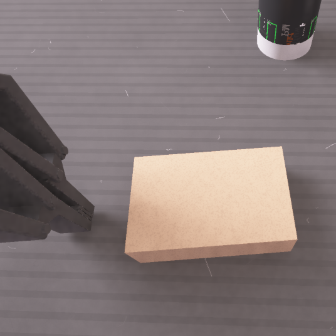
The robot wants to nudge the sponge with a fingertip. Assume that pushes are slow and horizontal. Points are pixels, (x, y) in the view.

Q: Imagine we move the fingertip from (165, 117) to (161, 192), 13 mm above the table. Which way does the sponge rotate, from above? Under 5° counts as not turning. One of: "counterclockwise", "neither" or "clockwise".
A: counterclockwise

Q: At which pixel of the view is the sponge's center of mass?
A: (212, 203)

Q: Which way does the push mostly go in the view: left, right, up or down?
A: down
